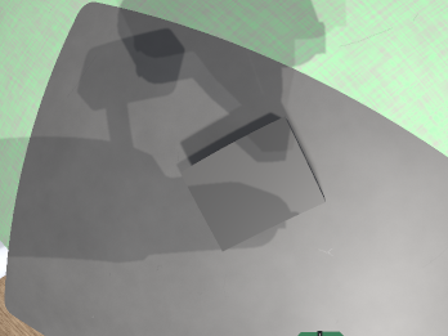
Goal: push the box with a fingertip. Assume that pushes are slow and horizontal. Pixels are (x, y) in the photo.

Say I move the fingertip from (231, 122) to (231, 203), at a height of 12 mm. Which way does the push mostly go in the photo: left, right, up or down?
down

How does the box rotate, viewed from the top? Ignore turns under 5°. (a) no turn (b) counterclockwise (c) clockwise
b
